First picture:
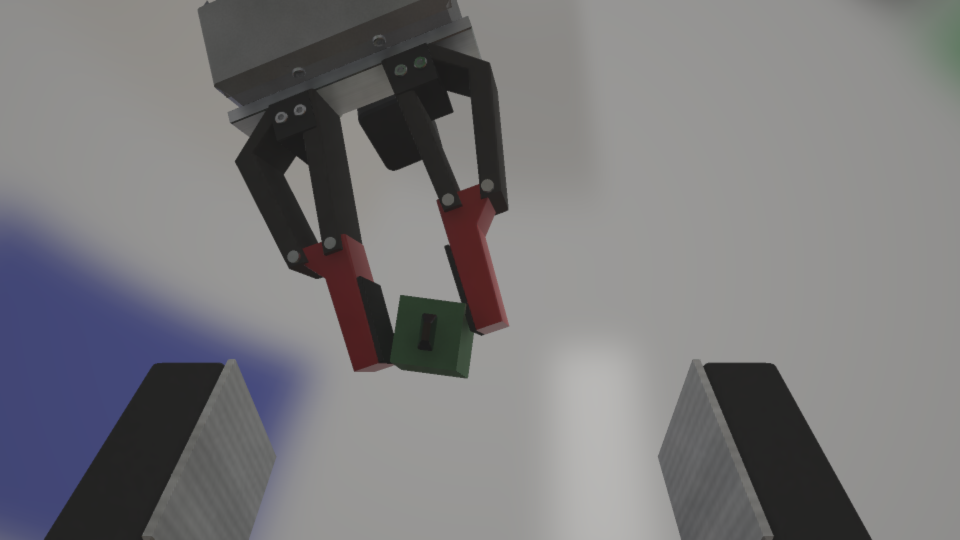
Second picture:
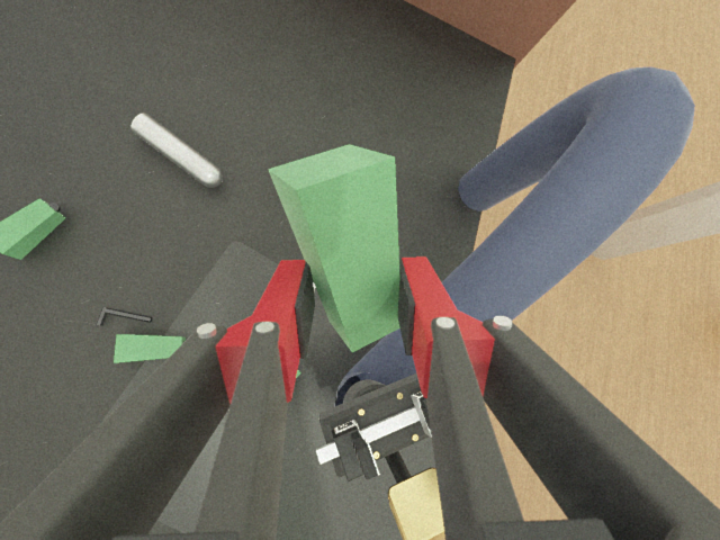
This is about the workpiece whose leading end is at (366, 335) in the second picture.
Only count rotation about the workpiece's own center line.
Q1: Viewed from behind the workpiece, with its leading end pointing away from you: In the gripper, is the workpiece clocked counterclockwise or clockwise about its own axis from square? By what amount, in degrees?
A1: Counterclockwise, 26°
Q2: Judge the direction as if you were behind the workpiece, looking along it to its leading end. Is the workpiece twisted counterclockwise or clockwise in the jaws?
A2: Counterclockwise
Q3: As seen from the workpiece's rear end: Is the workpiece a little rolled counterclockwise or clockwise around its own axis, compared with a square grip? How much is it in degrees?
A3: Counterclockwise, 26°
